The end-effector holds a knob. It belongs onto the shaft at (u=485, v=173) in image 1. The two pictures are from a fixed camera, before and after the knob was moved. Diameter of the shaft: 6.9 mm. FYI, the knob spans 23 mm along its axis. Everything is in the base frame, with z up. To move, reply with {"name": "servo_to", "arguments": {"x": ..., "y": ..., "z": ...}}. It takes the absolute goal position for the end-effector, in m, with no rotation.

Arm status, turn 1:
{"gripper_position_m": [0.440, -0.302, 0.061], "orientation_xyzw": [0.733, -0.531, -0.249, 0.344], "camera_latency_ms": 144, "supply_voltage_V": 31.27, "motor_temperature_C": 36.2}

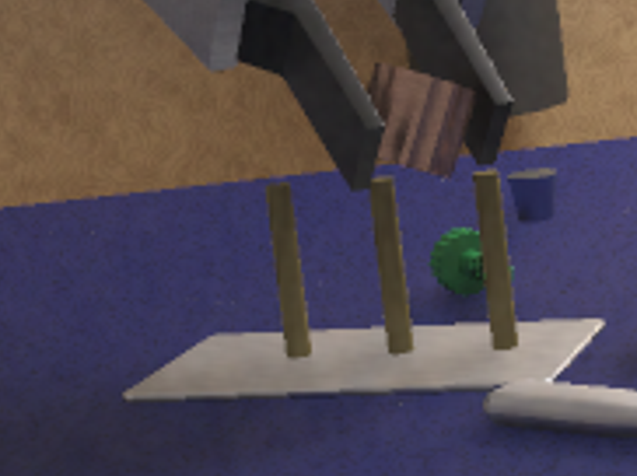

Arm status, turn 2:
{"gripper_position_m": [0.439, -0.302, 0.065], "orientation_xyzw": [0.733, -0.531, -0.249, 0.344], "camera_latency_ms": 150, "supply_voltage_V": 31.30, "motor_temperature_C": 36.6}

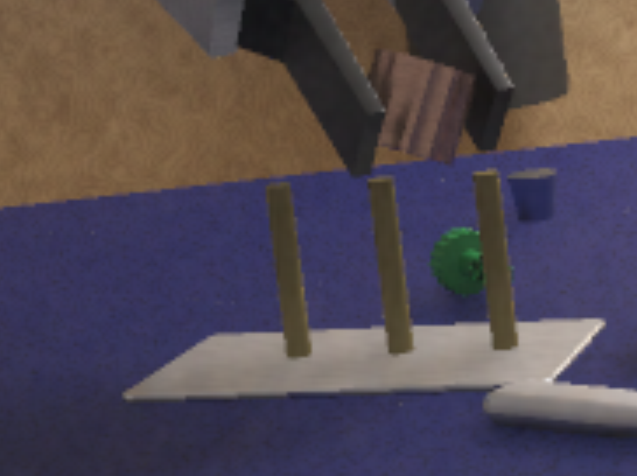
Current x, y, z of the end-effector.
[0.439, -0.302, 0.065]
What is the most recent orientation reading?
[0.733, -0.531, -0.249, 0.344]
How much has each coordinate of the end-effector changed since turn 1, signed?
[-0.001, 0.000, 0.004]
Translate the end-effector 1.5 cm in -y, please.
{"name": "servo_to", "arguments": {"x": 0.439, "y": -0.317, "z": 0.065}}
